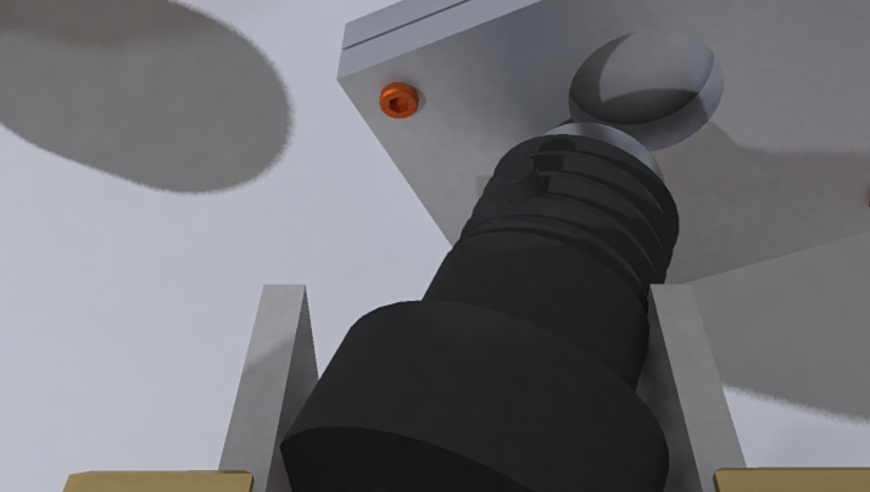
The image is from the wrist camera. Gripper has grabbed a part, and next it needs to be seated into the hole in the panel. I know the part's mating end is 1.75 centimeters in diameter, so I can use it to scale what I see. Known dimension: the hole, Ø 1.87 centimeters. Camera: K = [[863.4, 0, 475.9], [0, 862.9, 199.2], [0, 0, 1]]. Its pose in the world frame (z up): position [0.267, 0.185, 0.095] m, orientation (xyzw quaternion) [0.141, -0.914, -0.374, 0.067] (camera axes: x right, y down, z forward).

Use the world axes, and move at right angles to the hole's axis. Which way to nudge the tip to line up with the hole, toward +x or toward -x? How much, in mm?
-x, 3.2 mm
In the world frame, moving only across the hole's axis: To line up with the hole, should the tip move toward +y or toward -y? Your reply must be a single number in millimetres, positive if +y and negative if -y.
-9.3
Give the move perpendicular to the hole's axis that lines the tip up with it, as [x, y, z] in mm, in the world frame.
[-3.2, -9.3, 0.0]
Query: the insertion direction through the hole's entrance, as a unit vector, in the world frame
[0.00, 0.00, -1.00]
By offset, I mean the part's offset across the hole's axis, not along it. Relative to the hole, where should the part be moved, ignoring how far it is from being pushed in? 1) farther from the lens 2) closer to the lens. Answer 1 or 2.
2
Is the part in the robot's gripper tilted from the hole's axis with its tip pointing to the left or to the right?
Right
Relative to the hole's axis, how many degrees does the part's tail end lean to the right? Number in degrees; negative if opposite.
-21
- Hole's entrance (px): [645, 95]
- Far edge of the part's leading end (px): [605, 226]
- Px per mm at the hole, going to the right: 8.4
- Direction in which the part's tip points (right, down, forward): [0.36, -0.66, 0.66]
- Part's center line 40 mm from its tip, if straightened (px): [648, 482]
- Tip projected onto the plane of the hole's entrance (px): [590, 144]
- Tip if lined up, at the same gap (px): [653, 127]
